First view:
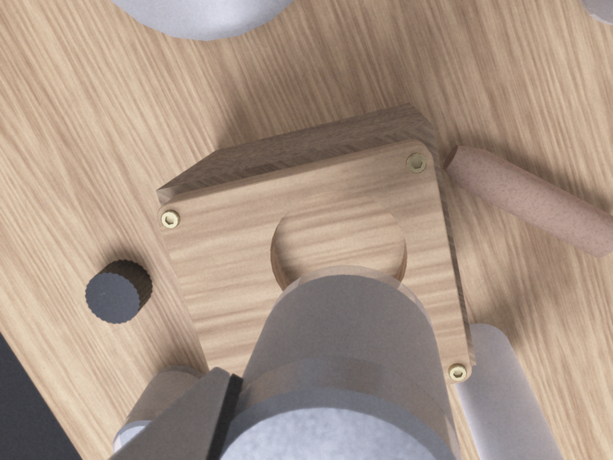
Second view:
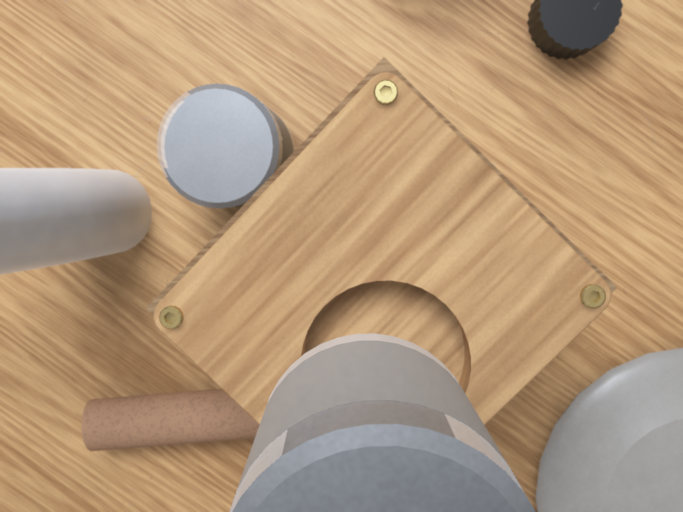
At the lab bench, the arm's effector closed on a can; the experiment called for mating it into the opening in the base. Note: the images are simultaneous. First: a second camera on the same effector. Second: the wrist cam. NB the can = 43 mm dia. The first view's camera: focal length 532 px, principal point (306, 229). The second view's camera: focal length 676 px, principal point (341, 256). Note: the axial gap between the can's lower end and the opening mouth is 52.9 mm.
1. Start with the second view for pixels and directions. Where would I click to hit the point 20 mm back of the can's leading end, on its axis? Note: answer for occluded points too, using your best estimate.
(371, 475)
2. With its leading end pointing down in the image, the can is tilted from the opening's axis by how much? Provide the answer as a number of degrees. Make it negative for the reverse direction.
0
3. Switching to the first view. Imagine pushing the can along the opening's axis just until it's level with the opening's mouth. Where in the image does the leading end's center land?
(351, 263)
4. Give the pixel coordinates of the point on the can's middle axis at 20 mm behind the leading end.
(344, 384)
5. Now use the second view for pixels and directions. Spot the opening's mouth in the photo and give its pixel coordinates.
(385, 364)
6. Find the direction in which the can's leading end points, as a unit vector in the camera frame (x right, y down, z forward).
[0.00, -0.10, 1.00]
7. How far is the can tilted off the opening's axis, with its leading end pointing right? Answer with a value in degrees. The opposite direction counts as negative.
-2
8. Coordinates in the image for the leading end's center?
(367, 434)
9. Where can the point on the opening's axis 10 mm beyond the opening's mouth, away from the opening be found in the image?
(386, 374)
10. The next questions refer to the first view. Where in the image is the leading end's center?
(348, 340)
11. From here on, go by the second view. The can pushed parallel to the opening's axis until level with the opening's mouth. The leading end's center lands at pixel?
(367, 366)
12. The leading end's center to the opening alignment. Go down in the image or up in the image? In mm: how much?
0.6 mm up
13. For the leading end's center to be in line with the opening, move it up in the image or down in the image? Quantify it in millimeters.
0.6 mm up
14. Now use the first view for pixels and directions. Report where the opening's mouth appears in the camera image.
(337, 257)
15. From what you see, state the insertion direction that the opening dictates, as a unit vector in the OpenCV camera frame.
[0.09, -0.31, 0.95]
